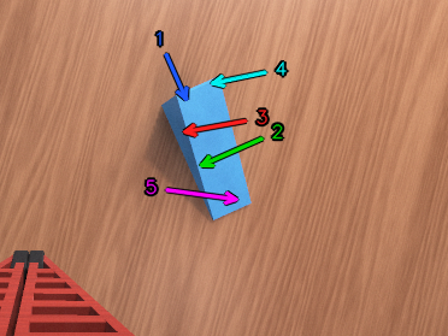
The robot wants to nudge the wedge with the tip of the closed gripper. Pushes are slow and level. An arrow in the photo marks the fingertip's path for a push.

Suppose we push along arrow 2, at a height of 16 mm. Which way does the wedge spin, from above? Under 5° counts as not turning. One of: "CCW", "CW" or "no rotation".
CW
